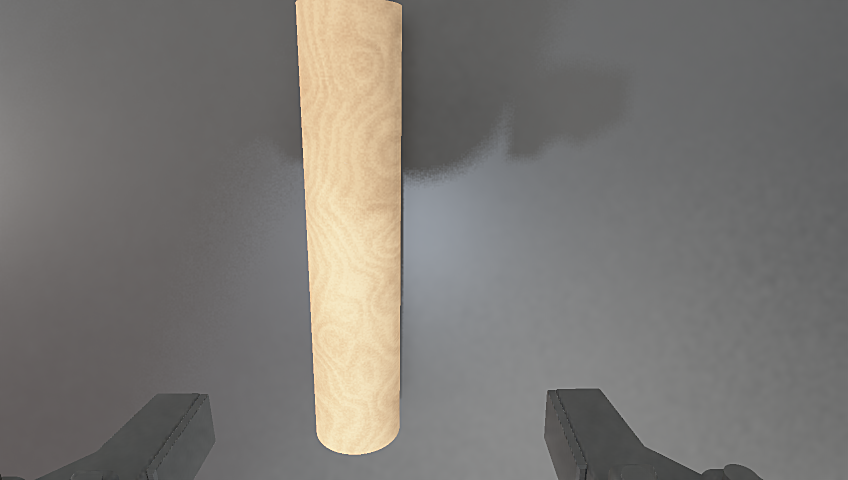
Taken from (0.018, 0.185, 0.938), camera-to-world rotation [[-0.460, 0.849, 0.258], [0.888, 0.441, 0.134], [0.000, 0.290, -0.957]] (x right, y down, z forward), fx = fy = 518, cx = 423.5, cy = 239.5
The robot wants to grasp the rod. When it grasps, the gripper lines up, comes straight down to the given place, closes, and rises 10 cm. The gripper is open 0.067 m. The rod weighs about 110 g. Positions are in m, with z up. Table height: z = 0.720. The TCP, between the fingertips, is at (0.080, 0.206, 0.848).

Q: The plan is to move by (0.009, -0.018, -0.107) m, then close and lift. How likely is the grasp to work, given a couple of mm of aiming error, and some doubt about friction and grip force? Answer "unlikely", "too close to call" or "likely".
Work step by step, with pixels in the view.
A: Open fingertips: (266, 252) and (434, 250)
Their height above the table: 0.022 m
Way in: clear.
The fingers overlap it by 0.015 m from their tips.
Width at the pads: 0.036 m
Once gripped, the pads press on it about 15° from head-on.
Weight: about 110 g
Center of mass: (354, 241), 0.003 m horizontally from the middle of where it's gripped
The pads can hold that.
Answer: likely

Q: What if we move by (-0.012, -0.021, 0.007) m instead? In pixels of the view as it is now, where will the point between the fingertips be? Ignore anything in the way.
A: (296, 341)

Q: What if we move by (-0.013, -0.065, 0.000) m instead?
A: (85, 215)

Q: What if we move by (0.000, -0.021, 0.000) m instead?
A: (285, 372)

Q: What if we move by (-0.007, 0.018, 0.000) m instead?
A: (472, 425)

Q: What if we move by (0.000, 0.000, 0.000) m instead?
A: (377, 413)

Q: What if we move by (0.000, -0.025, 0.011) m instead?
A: (245, 396)
